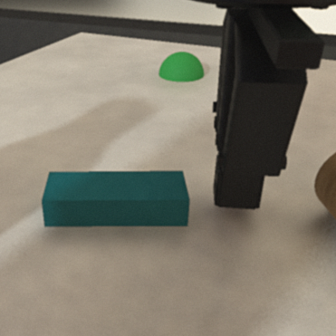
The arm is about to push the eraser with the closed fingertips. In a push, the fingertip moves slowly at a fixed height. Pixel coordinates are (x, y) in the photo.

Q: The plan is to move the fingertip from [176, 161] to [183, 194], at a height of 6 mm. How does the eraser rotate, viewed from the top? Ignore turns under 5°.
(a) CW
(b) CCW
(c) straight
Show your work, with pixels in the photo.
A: In the photo, it goes mostly down.
The center of mass is at [115, 197].
The push's line passes right of the center of mass.
Pushing down, right of the center of mass, turns it clockwise.
Answer: a
